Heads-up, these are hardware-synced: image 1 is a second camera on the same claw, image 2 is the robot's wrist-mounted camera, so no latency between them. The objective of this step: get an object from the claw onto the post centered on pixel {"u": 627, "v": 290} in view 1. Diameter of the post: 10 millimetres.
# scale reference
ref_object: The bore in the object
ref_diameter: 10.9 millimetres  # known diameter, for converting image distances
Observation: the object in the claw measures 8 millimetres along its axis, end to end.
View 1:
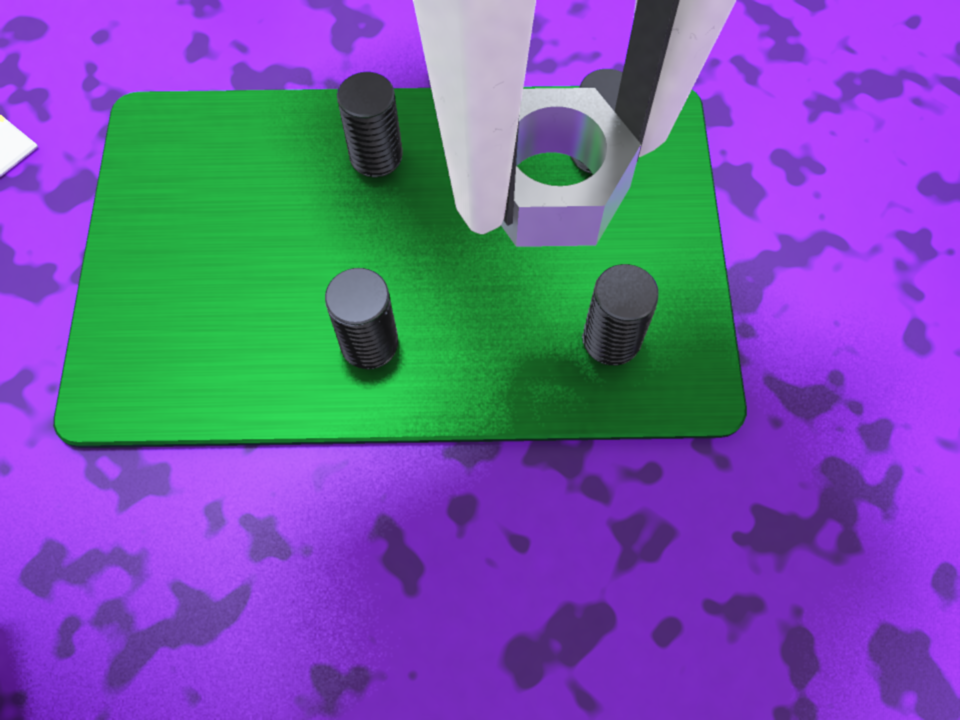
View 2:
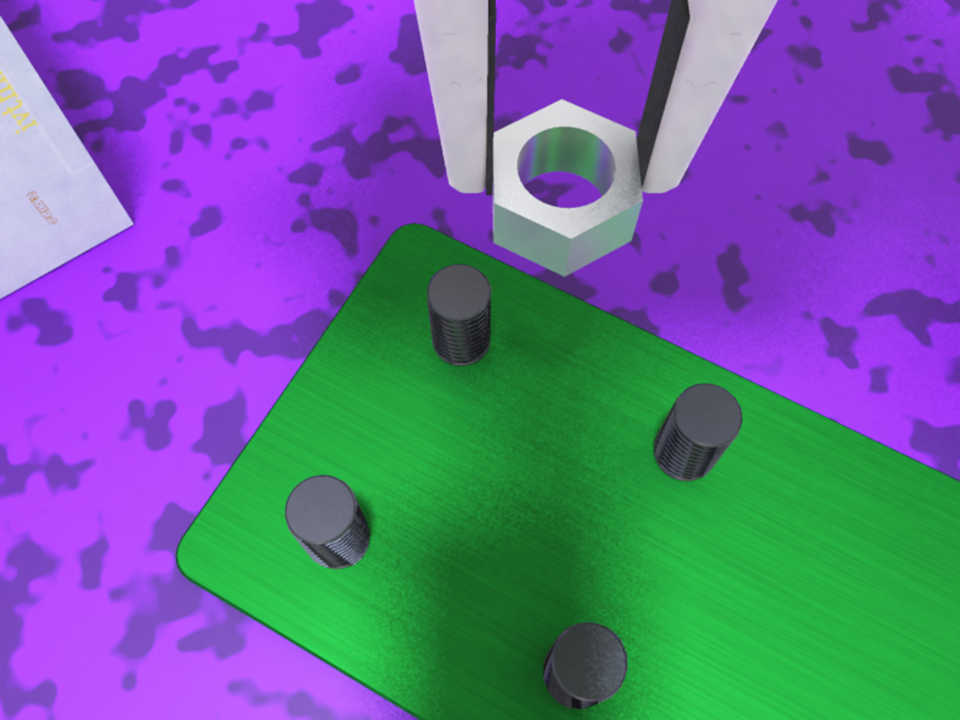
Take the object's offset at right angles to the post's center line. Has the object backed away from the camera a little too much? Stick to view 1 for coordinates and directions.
No
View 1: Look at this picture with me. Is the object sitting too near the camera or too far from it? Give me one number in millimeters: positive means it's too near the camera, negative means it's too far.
+5 mm
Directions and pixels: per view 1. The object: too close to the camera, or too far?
Too close
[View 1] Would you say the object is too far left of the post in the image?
Yes
